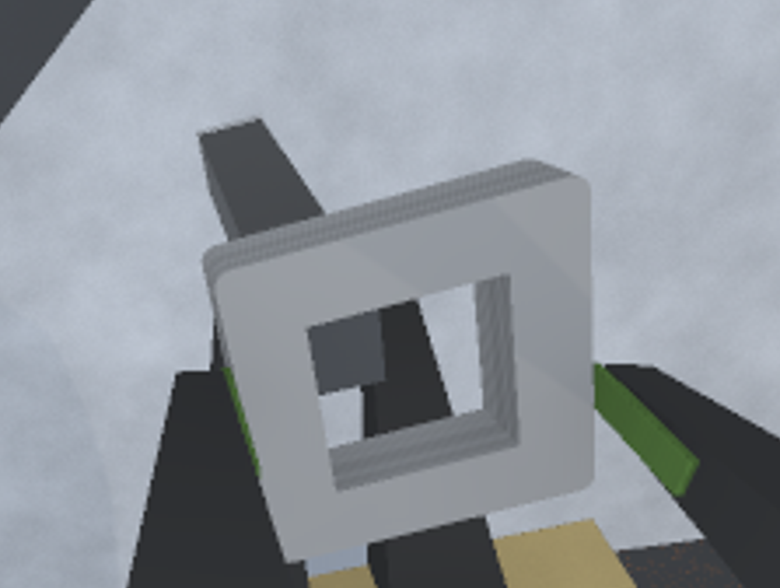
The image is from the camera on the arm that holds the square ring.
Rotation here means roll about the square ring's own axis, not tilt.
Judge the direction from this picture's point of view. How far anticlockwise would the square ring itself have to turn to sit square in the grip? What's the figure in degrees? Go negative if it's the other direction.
-15
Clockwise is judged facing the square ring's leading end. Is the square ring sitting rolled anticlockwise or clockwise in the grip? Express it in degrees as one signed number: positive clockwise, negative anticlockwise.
15
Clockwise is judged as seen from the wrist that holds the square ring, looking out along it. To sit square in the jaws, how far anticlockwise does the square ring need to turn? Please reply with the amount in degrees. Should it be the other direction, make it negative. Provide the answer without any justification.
-15
